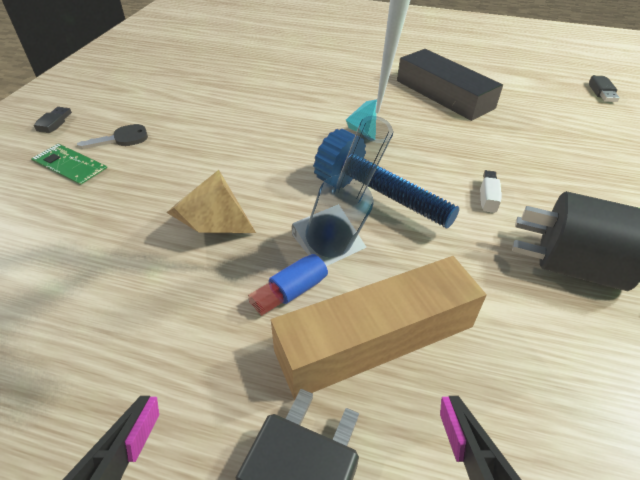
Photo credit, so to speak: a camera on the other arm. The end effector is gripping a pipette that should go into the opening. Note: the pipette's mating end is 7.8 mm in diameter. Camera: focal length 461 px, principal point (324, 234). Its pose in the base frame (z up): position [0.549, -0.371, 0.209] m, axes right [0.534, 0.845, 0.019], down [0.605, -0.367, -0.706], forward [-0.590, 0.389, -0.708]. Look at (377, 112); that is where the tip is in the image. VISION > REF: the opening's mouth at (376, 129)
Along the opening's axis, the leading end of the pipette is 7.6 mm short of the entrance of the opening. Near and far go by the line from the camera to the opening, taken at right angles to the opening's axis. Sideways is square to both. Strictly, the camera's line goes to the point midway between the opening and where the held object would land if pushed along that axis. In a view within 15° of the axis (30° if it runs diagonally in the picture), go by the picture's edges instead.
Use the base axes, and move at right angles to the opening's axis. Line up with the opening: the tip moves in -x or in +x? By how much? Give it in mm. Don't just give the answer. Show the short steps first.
Move right ≈ 2.6 mm, along [0.73, 0.63, -0.26]
Move away from the camera ≈ -1.5 mm, along [-0.59, 0.78, 0.21]
x: 2.6 × 0.73 + -1.5 × -0.59 = 2.8 mm
=> +x, 2.8 mm
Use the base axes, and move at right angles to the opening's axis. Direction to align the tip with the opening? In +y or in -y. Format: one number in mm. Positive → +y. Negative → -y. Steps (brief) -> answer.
Move right ≈ 2.6 mm, along [0.73, 0.63, -0.26]
Move away from the camera ≈ -1.5 mm, along [-0.59, 0.78, 0.21]
y: 2.6 × 0.63 + -1.5 × 0.78 = 0.5 mm
=> 0.5
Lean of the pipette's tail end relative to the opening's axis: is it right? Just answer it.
No
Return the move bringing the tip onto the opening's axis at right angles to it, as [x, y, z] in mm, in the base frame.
[2.8, 0.4, -1.0]
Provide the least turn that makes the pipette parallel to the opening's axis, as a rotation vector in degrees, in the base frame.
[4, 18, -2]
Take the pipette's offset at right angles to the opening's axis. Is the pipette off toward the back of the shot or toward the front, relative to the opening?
Toward the back
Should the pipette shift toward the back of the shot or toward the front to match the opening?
Toward the front
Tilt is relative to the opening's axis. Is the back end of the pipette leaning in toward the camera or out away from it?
away
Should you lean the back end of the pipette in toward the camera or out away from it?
toward
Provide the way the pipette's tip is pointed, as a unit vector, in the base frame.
[-0.03, -0.08, -1.00]
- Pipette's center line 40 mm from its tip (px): (397, 13)
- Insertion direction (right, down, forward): [-0.19, 0.47, 0.86]
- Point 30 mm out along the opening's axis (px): (399, 76)
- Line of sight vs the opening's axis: 45 deg
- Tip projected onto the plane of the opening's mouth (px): (372, 124)
